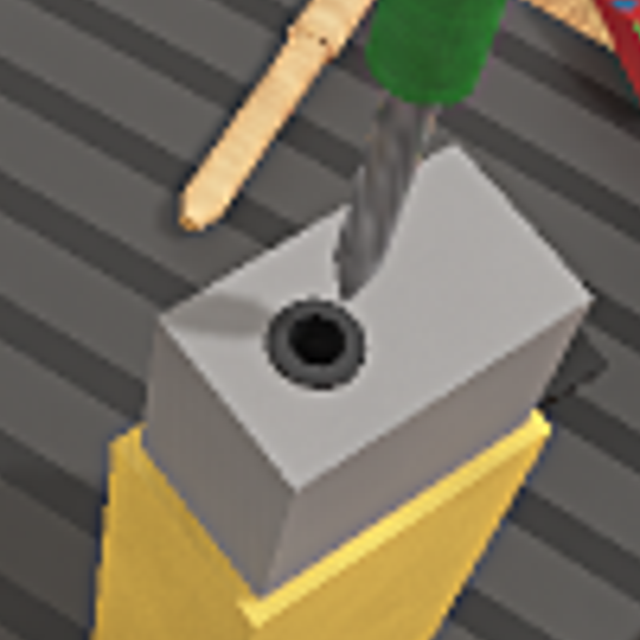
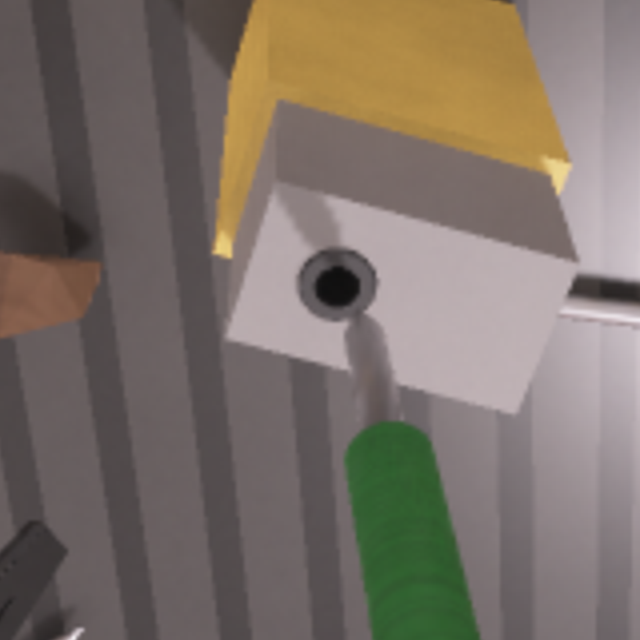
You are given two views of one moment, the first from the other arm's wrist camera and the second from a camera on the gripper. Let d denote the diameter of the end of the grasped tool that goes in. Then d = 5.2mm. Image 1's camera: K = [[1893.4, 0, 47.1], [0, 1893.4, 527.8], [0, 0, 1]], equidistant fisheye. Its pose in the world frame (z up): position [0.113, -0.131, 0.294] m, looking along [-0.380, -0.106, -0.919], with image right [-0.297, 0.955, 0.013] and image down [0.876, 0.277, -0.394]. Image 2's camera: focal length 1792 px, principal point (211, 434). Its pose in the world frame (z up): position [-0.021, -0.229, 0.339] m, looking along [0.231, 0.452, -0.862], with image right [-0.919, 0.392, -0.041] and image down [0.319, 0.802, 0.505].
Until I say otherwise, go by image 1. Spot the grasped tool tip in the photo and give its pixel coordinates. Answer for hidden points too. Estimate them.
(344, 299)
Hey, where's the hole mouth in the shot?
(317, 340)
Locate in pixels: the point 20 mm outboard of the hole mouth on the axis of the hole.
(345, 240)
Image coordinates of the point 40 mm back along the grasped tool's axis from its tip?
(426, 49)
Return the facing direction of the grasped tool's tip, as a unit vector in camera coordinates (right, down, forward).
[-0.05, 0.44, 0.90]
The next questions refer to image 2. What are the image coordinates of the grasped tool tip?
(359, 310)
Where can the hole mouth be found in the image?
(337, 287)
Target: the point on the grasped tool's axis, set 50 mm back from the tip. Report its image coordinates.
(400, 515)
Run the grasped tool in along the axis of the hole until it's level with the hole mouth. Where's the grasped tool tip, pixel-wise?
(357, 291)
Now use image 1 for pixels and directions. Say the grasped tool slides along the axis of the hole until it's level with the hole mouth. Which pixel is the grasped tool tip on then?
(336, 326)
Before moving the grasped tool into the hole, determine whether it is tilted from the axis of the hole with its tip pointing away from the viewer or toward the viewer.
Toward
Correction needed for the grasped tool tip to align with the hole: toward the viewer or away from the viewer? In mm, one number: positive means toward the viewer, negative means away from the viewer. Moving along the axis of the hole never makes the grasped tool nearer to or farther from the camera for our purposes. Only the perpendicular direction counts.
2.3
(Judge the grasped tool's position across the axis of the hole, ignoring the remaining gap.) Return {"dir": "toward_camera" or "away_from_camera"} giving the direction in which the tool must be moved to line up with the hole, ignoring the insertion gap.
{"dir": "toward_camera"}
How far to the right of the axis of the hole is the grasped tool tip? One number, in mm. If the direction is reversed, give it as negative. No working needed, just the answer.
1.6
